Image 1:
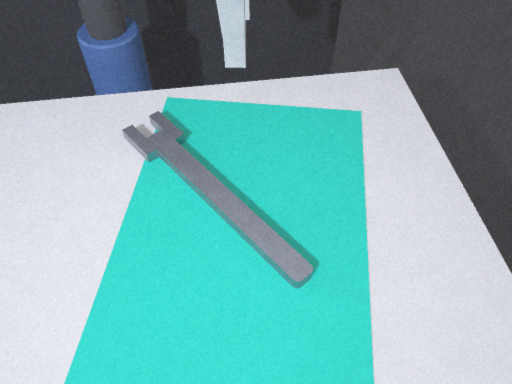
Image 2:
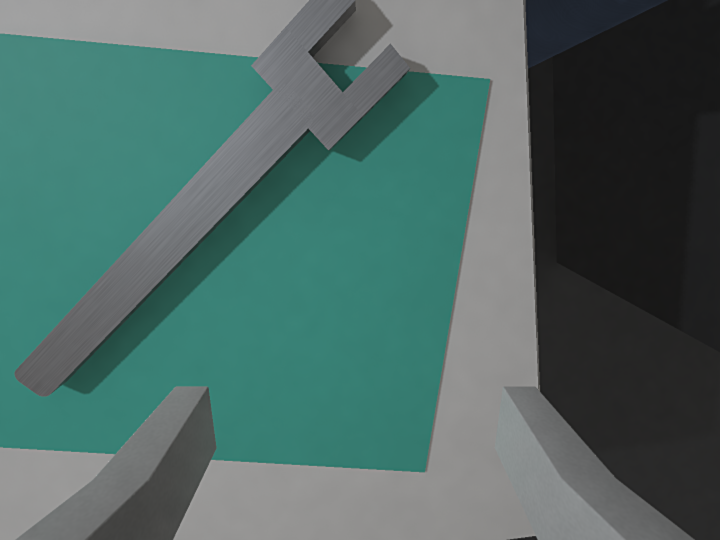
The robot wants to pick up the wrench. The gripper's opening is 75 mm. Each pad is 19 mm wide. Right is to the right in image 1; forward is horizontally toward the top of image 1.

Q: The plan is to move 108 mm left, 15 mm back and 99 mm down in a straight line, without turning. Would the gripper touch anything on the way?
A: No
